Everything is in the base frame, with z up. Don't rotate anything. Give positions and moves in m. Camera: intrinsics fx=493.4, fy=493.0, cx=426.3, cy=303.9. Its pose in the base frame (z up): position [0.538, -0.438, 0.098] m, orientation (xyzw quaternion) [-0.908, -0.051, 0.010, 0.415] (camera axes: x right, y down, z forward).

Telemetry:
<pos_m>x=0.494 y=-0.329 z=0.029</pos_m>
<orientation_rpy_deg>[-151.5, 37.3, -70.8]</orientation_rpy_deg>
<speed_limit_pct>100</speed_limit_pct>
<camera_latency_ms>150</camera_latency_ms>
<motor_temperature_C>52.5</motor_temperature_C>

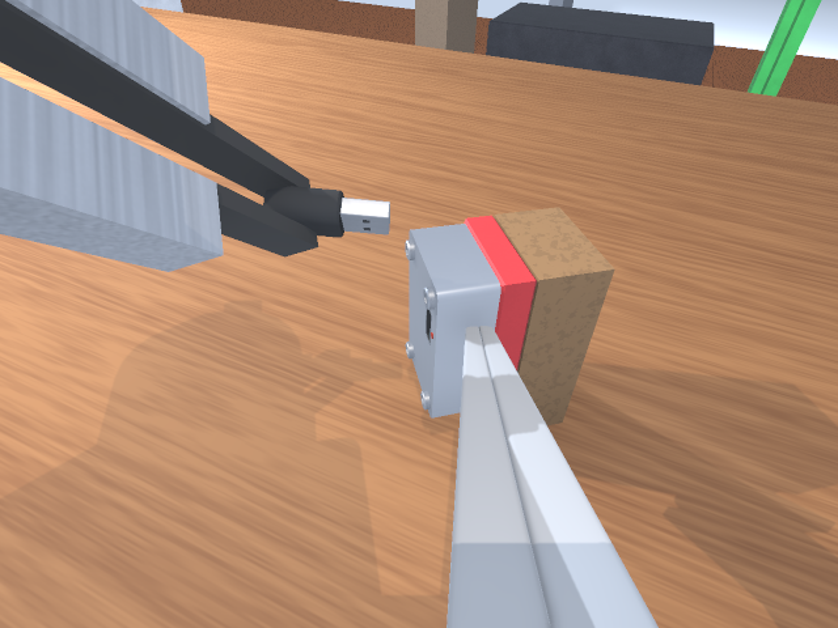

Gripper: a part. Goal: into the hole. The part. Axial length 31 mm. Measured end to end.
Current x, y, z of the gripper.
x=0.494 y=-0.329 z=0.029

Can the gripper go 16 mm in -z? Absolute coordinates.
x=0.494 y=-0.329 z=0.013
